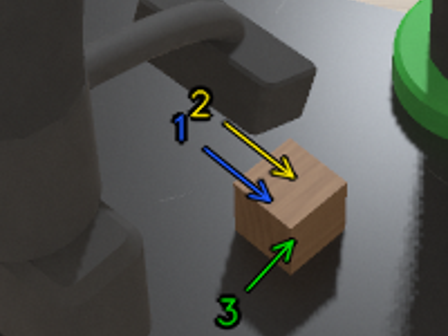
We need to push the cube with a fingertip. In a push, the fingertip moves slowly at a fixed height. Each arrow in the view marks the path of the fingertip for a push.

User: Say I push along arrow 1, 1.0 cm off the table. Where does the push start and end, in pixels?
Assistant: From (205, 149) to (269, 200)

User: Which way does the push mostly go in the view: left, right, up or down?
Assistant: right

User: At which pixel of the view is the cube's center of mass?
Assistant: (290, 206)

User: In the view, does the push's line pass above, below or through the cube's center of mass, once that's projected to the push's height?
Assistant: Through it

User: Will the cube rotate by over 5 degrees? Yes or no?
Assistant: No
